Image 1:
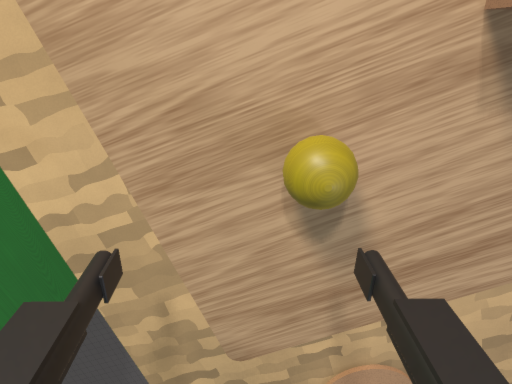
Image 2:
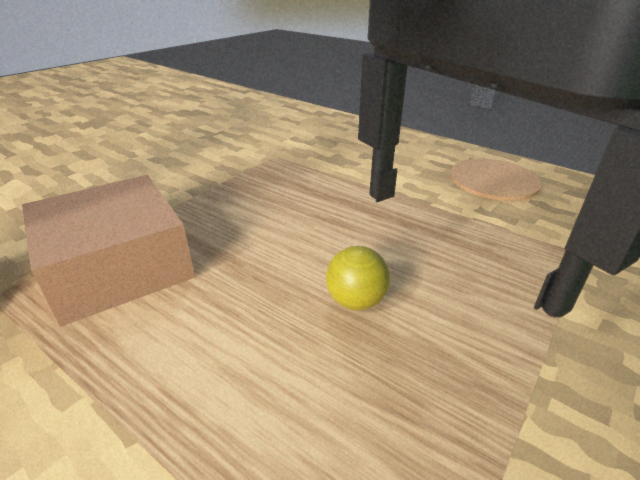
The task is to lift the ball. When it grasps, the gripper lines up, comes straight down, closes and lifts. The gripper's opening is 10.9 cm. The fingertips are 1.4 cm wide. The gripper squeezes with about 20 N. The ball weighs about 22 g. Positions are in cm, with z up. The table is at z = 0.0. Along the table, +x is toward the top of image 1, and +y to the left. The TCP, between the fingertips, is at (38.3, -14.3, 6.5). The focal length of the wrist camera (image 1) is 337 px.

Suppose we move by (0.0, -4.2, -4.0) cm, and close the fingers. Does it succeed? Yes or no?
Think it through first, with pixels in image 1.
Open fingertips: (218, 216) and (406, 216)
Their height above the table: 2.5 cm
Way in: clear.
The fingers overlap it by 0.5 cm from their tips.
They only catch its edge, so the first finger pushes it aside.
Answer: No

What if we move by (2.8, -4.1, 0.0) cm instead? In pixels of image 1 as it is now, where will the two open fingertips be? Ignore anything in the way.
(207, 205) and (455, 206)

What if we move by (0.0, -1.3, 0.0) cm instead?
(149, 260) and (382, 259)
